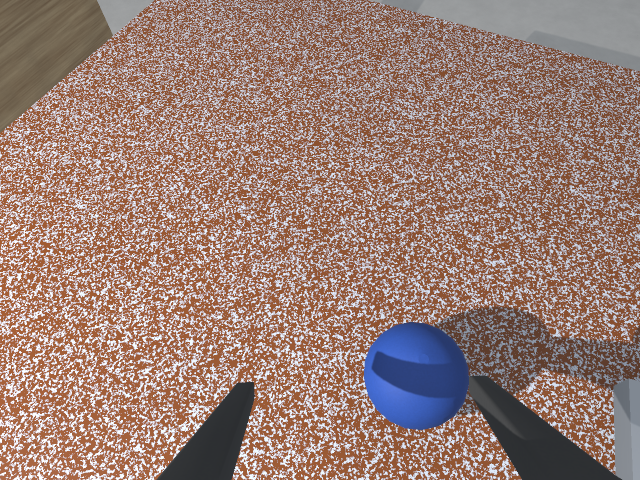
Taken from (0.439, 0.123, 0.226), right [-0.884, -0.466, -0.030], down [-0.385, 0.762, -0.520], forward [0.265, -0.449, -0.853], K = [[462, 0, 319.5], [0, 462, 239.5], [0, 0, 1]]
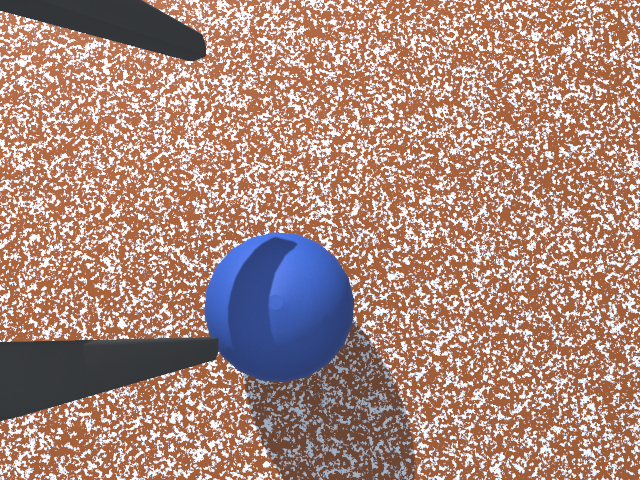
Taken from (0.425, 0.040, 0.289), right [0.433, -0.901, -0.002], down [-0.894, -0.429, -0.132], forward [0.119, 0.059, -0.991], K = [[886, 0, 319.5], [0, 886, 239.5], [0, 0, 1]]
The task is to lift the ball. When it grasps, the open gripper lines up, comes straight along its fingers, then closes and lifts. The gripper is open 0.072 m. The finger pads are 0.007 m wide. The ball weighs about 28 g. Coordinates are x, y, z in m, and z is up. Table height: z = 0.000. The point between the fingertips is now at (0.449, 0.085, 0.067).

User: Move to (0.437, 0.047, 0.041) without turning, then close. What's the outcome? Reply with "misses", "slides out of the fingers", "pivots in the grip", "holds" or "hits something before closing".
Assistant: slides out of the fingers

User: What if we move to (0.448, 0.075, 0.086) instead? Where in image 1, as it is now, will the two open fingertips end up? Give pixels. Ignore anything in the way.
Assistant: (264, 345) and (497, 338)

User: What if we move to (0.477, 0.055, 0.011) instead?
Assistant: (255, 334) and (403, 330)
